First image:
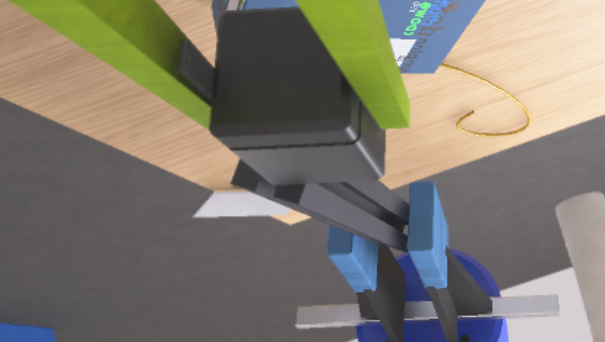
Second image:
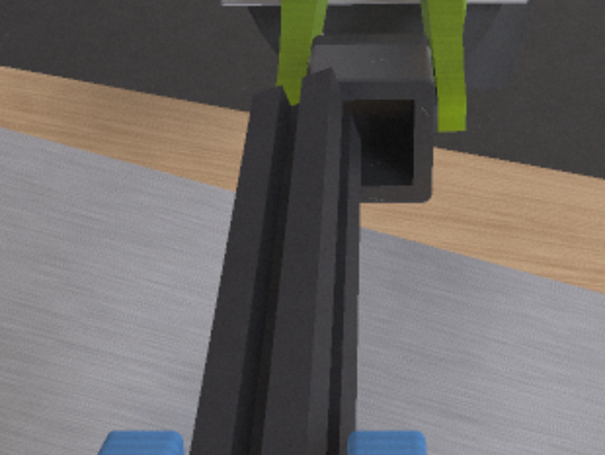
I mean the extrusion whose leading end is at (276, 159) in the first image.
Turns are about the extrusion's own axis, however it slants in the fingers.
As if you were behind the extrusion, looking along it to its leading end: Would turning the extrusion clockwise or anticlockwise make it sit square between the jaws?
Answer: clockwise

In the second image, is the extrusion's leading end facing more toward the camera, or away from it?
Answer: away

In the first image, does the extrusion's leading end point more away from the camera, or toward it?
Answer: toward
